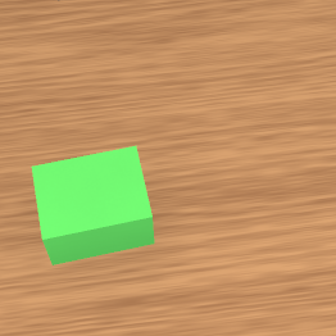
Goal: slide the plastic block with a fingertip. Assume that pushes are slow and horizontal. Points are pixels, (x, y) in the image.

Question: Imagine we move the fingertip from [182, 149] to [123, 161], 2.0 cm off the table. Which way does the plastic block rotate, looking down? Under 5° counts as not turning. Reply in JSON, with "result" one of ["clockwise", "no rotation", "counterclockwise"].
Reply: {"result": "counterclockwise"}
